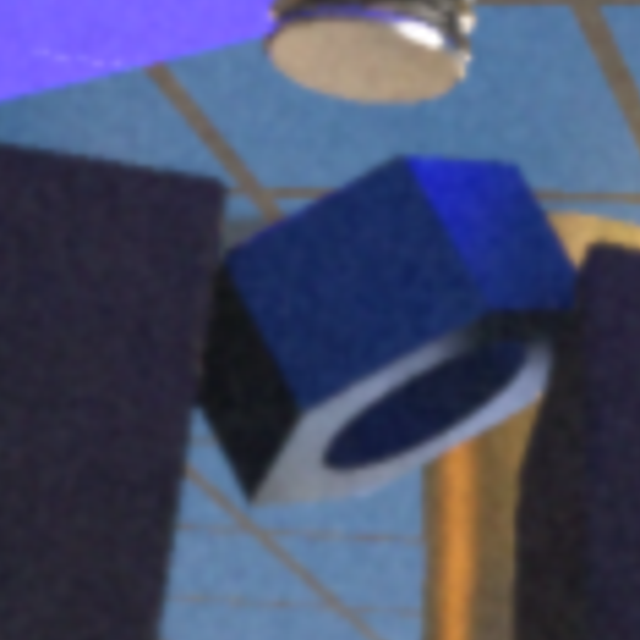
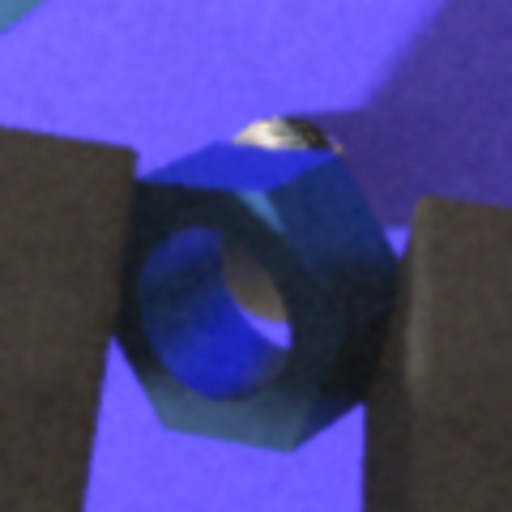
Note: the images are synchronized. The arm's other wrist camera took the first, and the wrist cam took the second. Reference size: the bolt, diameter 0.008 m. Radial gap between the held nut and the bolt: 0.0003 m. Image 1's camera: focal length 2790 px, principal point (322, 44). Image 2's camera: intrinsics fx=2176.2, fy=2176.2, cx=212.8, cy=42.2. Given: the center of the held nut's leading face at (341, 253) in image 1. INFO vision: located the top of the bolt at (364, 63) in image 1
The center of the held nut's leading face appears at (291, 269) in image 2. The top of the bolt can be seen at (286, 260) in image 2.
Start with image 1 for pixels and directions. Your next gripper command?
Swing the held nut's rear end 34° left and 5° away from the camera, pivoting on its leading end. Move the held nut 2.3 mm toward the camera. Then push it straight on.
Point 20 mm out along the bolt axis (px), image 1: (290, 586)
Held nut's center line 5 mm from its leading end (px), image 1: (402, 366)
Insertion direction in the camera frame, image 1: [0.14, -0.90, 0.41]
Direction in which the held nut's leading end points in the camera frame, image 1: [-0.45, -0.80, 0.40]
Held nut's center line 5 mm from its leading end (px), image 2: (233, 303)
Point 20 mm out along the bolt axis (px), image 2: (294, 435)
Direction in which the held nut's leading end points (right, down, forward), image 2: [0.58, -0.24, 0.78]
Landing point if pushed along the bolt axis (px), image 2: (289, 219)
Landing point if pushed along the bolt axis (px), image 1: (364, 88)
